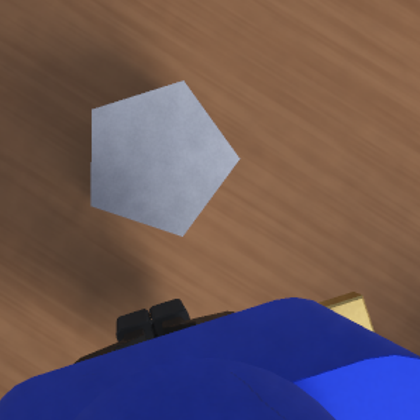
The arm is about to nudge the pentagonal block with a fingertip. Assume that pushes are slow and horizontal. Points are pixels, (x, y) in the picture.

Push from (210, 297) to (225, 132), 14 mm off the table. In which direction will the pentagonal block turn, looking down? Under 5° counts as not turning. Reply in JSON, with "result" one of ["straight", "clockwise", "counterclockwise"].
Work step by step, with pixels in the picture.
In the picture, it goes mostly up.
The center of mass is at (155, 161).
The push's line passes right of the center of mass.
Pushing up, right of the center of mass, turns it counterclockwise.
Answer: {"result": "counterclockwise"}
